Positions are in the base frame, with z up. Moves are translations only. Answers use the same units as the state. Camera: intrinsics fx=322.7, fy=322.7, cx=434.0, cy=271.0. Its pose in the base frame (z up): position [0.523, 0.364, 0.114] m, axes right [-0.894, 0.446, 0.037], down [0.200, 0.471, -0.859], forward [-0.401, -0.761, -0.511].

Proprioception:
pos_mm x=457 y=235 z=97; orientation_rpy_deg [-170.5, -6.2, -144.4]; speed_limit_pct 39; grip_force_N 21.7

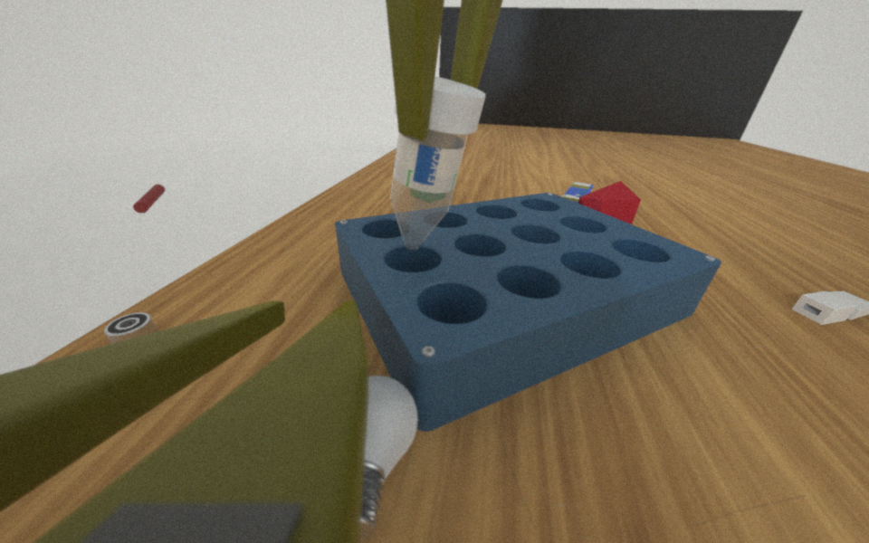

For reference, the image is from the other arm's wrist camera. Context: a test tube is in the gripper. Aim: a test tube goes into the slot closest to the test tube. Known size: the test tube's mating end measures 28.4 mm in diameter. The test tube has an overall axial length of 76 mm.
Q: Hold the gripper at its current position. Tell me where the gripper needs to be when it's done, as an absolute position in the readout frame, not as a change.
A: x=457 y=235 z=97
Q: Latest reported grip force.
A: 21.7 N
